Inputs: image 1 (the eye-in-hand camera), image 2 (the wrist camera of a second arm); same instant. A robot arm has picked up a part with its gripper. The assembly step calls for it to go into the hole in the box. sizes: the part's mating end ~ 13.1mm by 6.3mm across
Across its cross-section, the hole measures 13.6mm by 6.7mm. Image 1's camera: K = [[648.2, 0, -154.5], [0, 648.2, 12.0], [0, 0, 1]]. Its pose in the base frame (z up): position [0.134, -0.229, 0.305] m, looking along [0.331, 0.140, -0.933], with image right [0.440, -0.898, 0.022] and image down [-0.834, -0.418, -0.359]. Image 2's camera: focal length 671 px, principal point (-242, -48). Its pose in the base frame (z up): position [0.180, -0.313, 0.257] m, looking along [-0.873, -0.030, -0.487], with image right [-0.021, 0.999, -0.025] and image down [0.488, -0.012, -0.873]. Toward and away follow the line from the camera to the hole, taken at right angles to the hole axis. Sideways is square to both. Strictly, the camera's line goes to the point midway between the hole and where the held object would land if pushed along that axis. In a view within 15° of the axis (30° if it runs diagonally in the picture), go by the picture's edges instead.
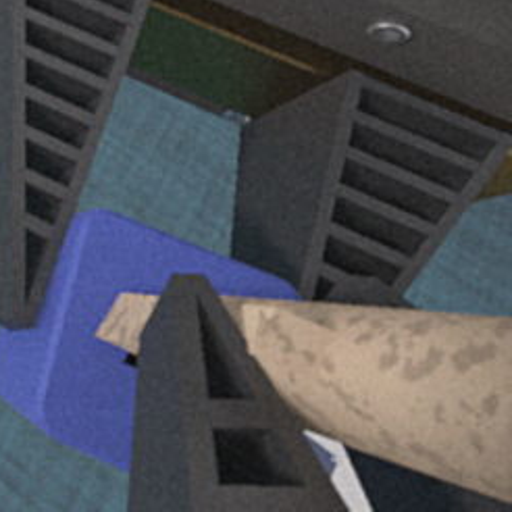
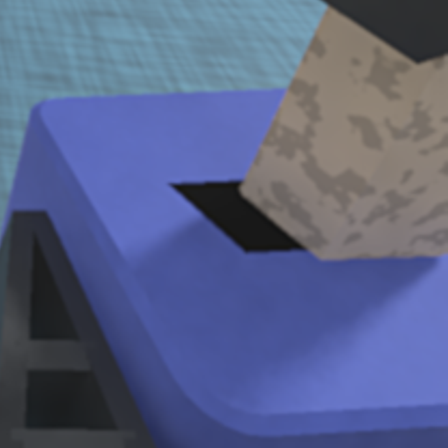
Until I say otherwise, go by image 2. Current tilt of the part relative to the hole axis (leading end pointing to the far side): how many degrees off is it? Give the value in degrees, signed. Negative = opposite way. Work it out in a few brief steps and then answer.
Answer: If it were straight, the part would be seen about 52° from end-on
It's seen about 52° from end-on
Its tail end leans 52 - 52 = 0°
Answer: 0

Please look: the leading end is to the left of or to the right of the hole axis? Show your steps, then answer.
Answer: Leading end at (348, 223), hole at (277, 213)
Gap along the axis ≈ 0.1 mm
Pushed straight in, it lands at (347, 224)
Its miss has a component of 67.0 px right
Scale that way ≈ 17.57 px/mm
Offset = 67.0 / 17.57 = 3.8 mm
Answer: Right
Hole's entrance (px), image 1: (180, 358)
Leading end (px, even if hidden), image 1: (148, 332)
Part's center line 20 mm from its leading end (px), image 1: (237, 351)
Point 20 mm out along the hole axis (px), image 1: (279, 384)
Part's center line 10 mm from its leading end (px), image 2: (408, 125)
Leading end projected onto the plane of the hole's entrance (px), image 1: (147, 332)
